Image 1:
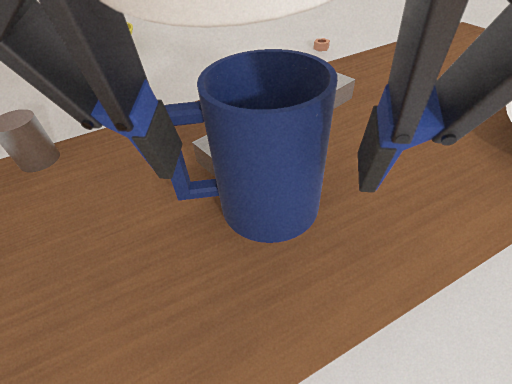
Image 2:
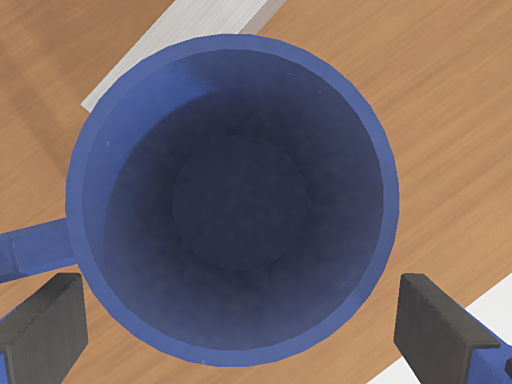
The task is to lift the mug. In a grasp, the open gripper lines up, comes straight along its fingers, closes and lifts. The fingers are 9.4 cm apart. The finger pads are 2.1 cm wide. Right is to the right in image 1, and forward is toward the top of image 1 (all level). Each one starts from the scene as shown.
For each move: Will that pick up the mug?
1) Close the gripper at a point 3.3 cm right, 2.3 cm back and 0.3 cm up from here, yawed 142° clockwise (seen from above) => No
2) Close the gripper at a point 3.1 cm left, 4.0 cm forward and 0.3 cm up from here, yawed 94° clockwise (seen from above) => Yes
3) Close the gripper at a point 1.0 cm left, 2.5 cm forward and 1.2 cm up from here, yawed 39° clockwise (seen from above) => Yes
